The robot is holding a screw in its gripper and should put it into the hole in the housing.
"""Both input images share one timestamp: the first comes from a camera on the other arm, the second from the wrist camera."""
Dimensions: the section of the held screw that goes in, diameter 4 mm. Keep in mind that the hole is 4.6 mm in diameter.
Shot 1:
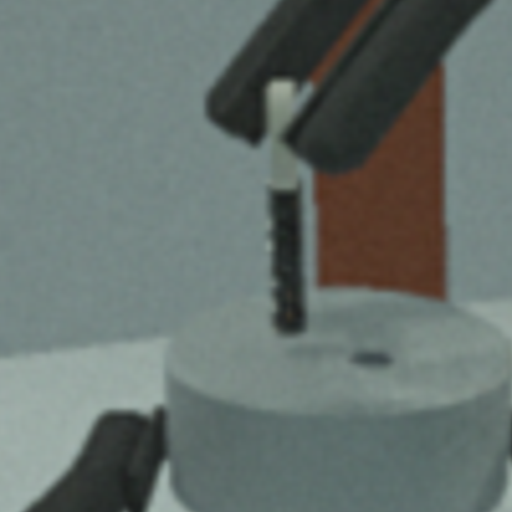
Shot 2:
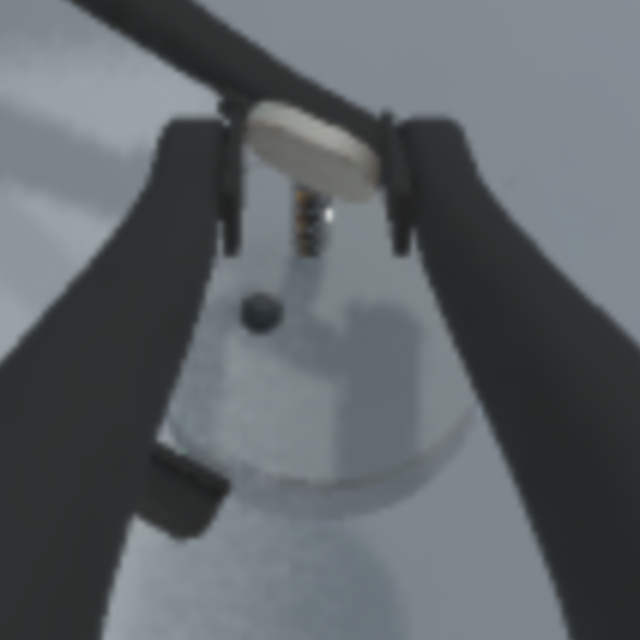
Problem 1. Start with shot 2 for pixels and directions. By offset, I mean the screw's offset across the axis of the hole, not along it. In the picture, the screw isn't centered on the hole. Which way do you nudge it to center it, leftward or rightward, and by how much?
Leftward, 5.3 mm
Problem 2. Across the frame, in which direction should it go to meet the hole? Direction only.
left
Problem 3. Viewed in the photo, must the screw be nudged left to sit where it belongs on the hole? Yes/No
Yes
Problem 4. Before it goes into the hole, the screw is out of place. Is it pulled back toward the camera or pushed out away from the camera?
Pushed out
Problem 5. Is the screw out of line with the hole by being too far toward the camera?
No
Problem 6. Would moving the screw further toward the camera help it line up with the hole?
Yes
